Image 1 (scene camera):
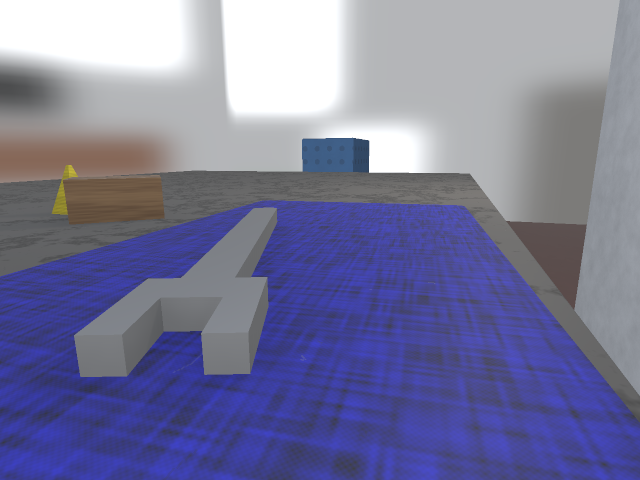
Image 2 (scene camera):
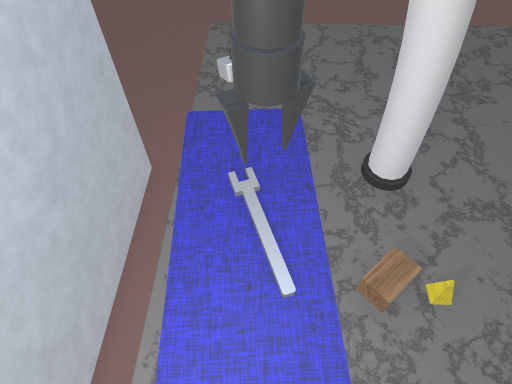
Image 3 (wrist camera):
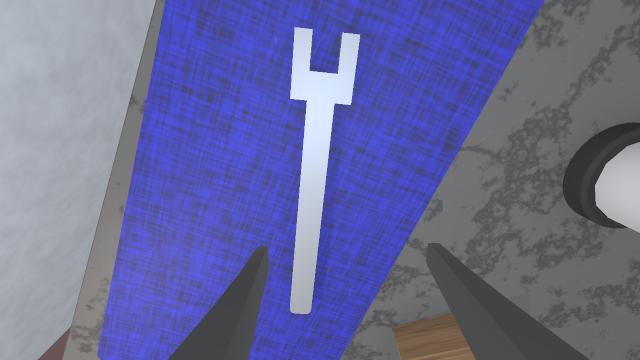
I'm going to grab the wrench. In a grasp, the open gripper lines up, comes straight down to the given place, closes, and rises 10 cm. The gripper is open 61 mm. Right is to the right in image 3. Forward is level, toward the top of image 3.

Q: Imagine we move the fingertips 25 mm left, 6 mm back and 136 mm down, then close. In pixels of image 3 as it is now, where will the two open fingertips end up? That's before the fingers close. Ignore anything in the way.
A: (265, 168) and (337, 166)

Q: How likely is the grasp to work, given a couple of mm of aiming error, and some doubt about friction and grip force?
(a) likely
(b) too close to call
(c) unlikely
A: a

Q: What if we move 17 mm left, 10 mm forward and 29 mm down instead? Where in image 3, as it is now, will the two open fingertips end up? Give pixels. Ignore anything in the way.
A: (241, 201) and (371, 198)

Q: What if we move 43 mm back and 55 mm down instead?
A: (287, 263) and (386, 260)
